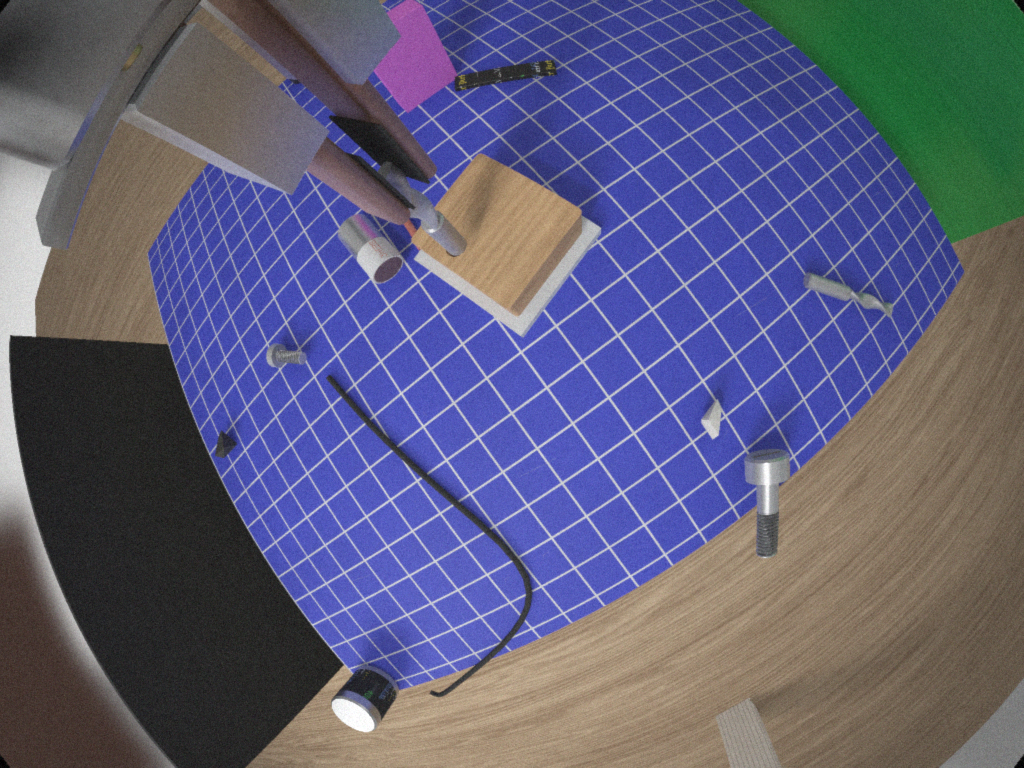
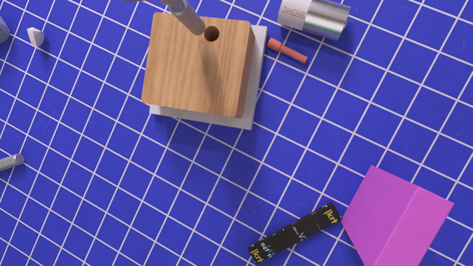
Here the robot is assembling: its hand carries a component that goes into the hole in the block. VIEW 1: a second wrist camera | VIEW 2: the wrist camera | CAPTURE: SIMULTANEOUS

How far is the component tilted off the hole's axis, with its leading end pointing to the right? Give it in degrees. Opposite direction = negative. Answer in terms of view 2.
0.0

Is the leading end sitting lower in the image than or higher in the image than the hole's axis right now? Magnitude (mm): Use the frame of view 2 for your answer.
1 mm higher

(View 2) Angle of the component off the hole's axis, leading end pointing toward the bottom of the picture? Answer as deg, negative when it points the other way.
-0.1
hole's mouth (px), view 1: [454, 247]
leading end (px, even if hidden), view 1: [457, 246]
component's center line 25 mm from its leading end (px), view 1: [441, 230]
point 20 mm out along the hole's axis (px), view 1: [443, 235]
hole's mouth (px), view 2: [211, 33]
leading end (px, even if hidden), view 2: [198, 28]
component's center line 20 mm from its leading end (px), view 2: [188, 17]
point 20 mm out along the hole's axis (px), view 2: [203, 24]
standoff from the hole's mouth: 11 mm
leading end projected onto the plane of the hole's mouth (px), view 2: [203, 33]
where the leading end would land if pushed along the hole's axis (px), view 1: [463, 252]

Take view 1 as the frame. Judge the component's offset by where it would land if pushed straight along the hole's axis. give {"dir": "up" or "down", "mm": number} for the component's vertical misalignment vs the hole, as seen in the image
{"dir": "down", "mm": 4}

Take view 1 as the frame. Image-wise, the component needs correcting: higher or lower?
Higher
